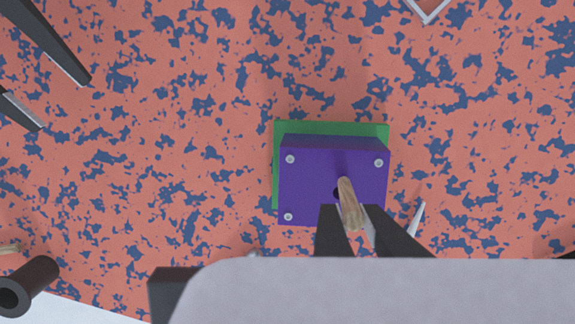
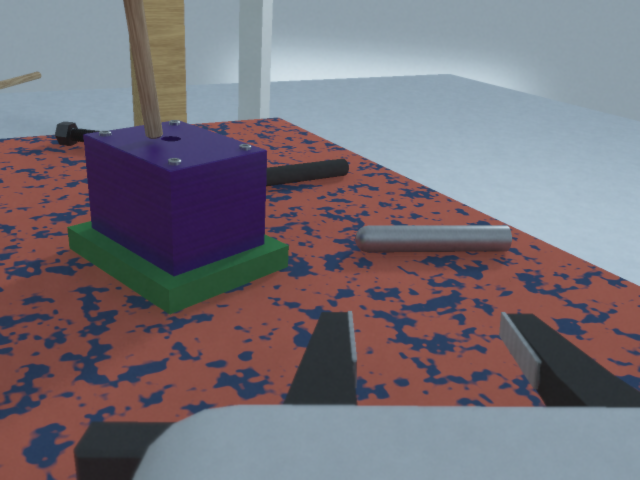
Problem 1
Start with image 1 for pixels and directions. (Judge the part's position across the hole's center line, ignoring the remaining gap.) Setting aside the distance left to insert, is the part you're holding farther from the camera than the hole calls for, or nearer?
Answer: Nearer
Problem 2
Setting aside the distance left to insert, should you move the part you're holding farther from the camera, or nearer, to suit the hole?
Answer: Farther
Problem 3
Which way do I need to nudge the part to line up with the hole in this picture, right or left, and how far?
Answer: Left, 3.0 mm
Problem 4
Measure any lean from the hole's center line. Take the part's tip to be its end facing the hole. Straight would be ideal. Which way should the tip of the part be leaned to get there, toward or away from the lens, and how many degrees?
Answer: Toward the lens, 9.8°
